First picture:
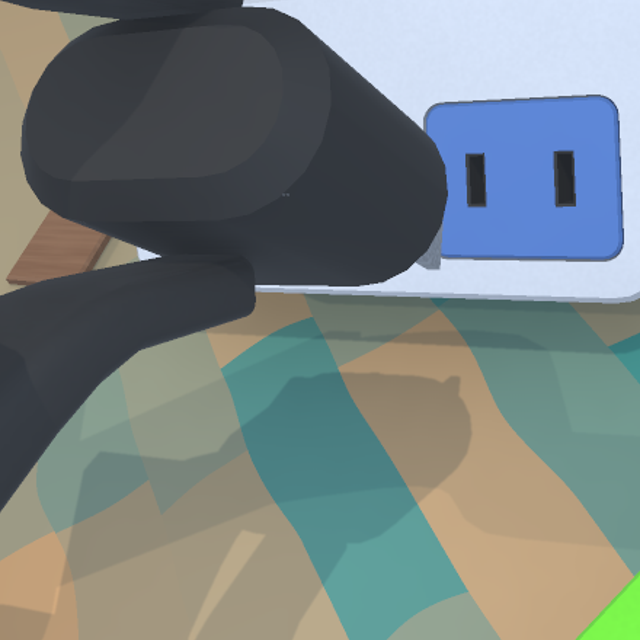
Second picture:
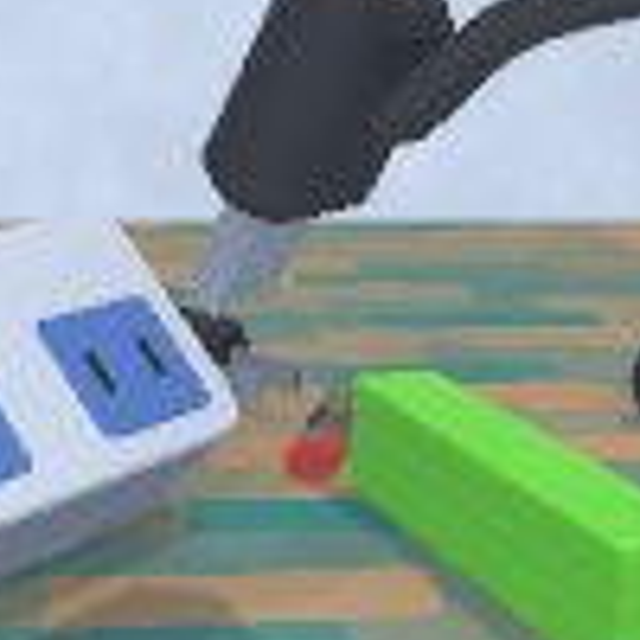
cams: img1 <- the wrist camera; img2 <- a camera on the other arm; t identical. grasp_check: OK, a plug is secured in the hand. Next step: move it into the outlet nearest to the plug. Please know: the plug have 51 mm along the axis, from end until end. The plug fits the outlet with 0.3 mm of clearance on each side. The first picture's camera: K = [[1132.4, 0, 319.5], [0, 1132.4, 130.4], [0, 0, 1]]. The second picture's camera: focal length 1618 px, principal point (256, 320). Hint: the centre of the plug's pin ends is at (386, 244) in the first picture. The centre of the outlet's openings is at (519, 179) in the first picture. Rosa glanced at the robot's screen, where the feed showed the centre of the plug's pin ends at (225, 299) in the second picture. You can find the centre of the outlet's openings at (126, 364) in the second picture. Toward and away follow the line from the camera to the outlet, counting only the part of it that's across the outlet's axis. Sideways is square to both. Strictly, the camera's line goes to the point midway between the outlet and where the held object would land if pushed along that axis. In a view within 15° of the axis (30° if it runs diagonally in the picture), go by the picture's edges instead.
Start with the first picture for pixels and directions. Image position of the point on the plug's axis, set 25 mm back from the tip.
(293, 189)
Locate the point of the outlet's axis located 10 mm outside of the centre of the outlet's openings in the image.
(496, 183)
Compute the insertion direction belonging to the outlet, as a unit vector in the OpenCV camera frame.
[0.45, -0.02, 0.89]
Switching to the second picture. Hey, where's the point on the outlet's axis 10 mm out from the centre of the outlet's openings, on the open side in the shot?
(162, 329)
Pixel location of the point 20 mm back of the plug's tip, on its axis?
(282, 184)
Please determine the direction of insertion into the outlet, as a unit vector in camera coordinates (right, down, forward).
[-0.60, 0.56, 0.56]
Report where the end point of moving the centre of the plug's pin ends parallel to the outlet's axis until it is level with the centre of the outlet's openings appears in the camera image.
(115, 405)
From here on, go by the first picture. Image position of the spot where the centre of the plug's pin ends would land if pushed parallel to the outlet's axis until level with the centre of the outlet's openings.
(467, 222)
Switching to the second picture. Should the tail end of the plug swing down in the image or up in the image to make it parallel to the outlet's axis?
Down
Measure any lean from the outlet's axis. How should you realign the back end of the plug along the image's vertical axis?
Tilt it down
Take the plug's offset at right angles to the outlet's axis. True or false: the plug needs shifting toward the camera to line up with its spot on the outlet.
False
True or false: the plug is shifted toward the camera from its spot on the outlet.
True
